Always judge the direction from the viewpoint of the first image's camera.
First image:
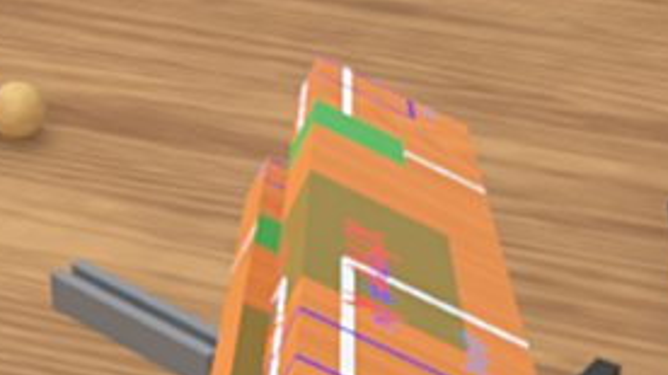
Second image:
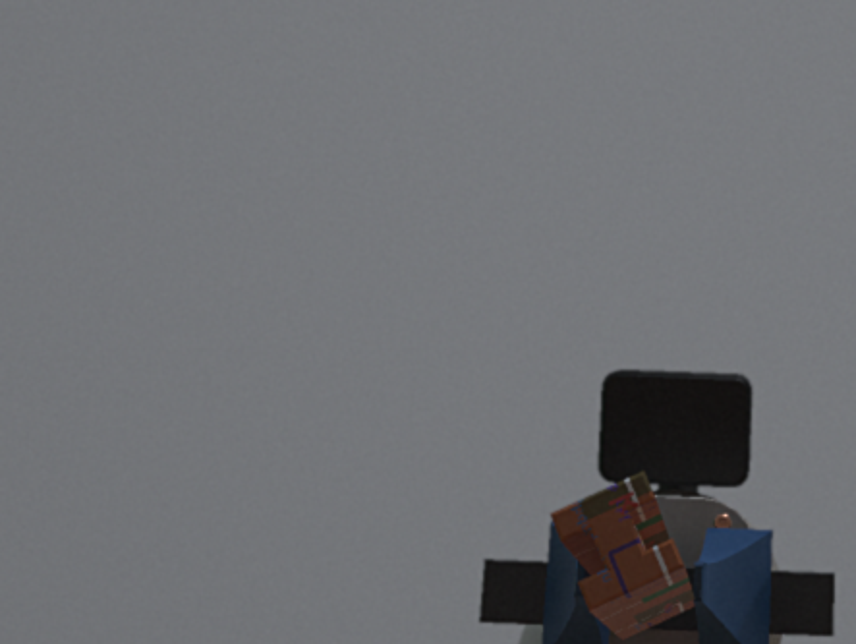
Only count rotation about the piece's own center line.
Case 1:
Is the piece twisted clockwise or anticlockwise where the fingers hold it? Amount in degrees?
27° clockwise
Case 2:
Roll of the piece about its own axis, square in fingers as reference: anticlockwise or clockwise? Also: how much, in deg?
27° clockwise
